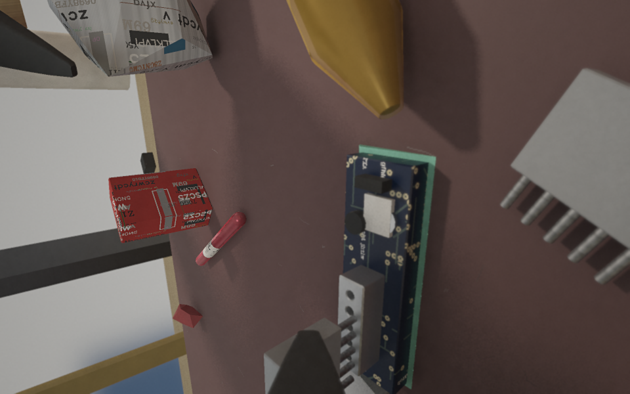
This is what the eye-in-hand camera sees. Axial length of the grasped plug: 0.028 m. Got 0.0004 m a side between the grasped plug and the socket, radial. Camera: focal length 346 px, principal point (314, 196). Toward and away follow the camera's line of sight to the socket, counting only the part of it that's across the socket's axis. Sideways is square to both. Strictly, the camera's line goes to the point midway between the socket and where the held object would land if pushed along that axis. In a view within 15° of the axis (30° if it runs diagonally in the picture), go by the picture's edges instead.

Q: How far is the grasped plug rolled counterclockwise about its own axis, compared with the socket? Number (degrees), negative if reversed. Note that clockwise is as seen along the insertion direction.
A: 0
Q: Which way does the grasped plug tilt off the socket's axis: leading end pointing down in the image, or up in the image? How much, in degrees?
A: 0°
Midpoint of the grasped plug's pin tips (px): (353, 349)
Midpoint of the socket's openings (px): (348, 326)
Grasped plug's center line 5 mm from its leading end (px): (341, 357)
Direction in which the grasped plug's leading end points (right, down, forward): [0.73, -0.19, 0.66]
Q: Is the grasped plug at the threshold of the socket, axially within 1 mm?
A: Yes
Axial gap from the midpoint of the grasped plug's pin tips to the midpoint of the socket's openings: 0.2 mm
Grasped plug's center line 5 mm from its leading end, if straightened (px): (341, 357)
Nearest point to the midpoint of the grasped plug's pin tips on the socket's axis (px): (348, 327)
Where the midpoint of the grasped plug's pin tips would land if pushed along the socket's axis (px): (353, 349)
